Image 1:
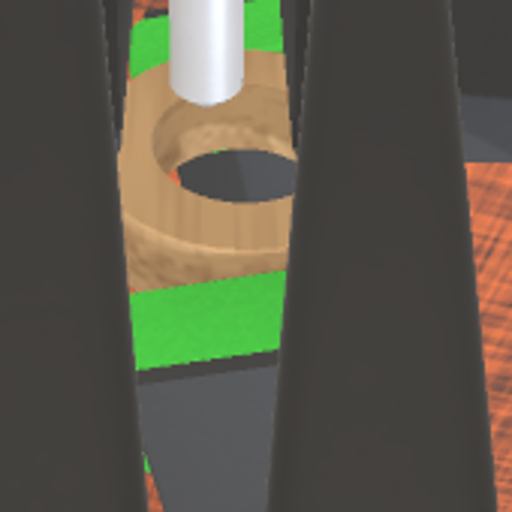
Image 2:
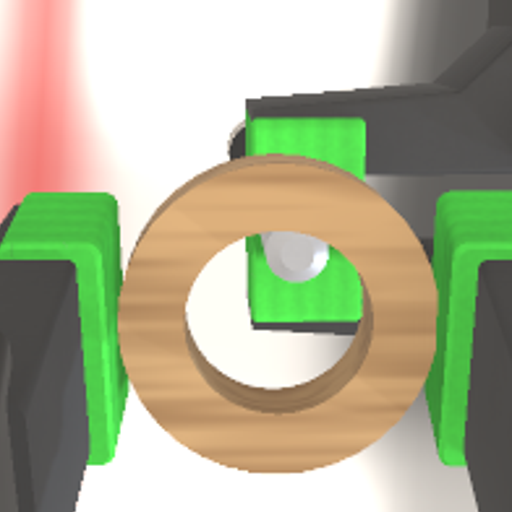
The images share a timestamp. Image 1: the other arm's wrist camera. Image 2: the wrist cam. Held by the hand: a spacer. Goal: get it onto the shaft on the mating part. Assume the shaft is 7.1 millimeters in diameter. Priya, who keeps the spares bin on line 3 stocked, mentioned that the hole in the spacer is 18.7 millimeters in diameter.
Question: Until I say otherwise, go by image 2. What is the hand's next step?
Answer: It's lined up and straight, so push it straight on.
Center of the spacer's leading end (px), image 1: x=243, y=140
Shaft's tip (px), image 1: x=206, y=94
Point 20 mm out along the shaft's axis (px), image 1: x=206, y=249
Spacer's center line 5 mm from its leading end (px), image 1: x=242, y=178
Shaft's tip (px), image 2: x=298, y=254
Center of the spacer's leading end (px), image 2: x=274, y=304
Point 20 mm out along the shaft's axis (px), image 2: x=313, y=294
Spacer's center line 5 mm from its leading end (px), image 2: x=276, y=315
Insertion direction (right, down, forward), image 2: [-0.03, -0.26, 0.96]
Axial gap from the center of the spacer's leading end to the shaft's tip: 8.2 mm
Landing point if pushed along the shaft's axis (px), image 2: x=270, y=287
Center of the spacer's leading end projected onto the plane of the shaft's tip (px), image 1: x=244, y=75
